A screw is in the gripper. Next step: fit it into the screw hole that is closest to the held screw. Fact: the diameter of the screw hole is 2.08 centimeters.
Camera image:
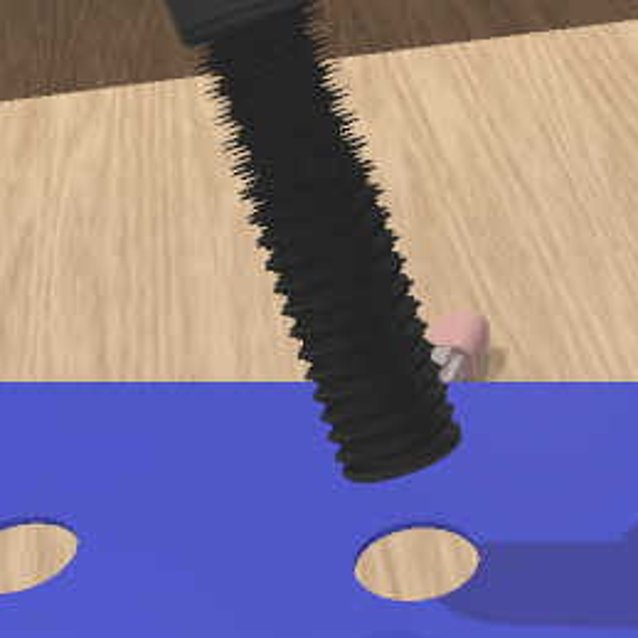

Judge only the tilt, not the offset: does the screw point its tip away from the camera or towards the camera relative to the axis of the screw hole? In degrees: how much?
Towards, 18°

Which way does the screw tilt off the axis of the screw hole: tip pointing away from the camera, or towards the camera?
Towards

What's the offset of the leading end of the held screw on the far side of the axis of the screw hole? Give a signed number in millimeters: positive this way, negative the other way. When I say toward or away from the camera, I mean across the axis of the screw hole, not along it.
0

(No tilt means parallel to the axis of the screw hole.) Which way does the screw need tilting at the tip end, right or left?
Left

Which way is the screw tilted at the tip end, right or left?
Right

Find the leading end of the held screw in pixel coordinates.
(403, 457)

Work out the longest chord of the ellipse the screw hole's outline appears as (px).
126 px

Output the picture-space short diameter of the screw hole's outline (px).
78 px

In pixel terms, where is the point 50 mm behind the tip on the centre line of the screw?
(282, 110)

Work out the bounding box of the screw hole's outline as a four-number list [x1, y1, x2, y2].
[353, 521, 478, 600]

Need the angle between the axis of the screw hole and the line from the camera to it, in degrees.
52°

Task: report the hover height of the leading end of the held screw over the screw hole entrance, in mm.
20 mm

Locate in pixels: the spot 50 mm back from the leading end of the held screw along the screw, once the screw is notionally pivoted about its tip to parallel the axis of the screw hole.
(356, 120)

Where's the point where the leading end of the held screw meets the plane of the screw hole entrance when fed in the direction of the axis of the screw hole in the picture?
(417, 559)
